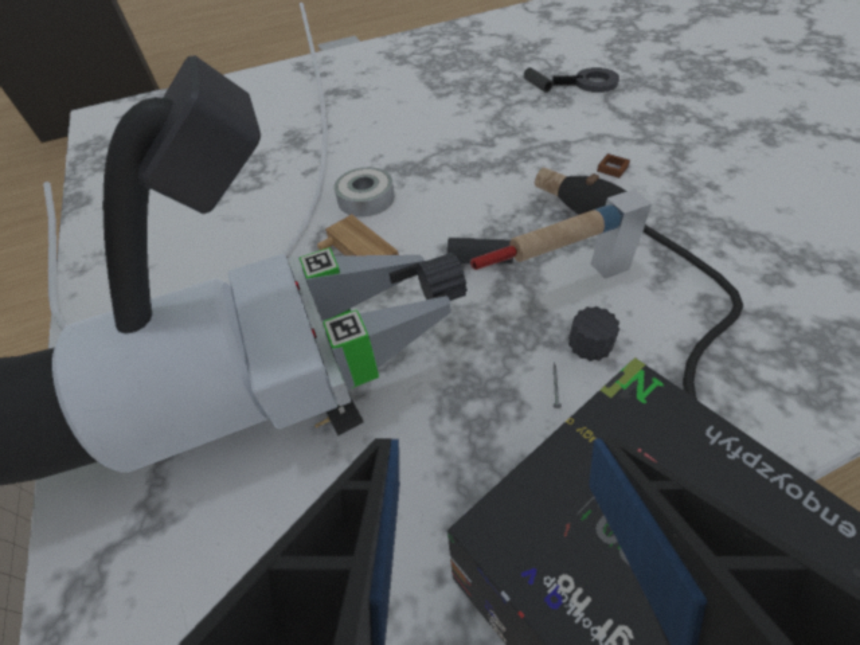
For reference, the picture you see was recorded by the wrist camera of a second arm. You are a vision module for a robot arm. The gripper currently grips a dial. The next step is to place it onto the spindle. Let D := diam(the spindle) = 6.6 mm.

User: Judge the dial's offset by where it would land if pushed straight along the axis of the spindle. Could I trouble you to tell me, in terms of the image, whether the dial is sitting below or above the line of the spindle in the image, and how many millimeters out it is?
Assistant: Below, 2.2 mm
